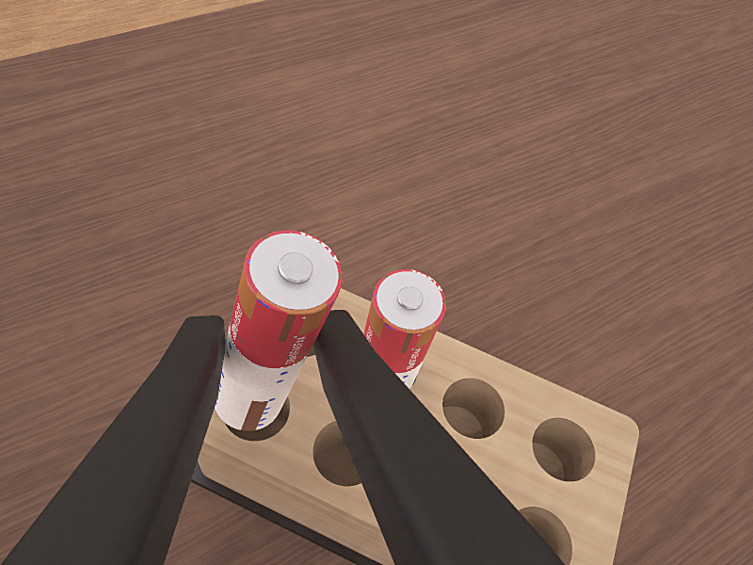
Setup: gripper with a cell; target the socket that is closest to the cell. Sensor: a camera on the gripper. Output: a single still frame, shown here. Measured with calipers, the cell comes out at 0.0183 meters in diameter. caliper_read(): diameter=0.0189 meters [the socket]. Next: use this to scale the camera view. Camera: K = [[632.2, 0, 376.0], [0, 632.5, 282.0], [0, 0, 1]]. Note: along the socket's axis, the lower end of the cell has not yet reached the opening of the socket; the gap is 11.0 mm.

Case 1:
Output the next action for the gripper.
Swing the cell's upper end 10° left, pivoting on its tip. Shift the cell 1.9 mm right and 0.9 mm away from the camera. Then guide it straight in.
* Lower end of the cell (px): [248, 397]
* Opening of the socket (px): [256, 408]
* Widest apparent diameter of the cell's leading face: 69 px
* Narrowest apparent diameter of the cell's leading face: 65 px
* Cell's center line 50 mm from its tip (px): [280, 308]
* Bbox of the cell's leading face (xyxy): [213, 366, 282, 431]
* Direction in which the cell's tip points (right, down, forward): [-0.30, 0.51, 0.81]
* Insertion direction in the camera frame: [-0.13, 0.52, 0.84]
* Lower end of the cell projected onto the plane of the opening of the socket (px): [249, 412]
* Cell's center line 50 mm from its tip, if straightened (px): [236, 306]
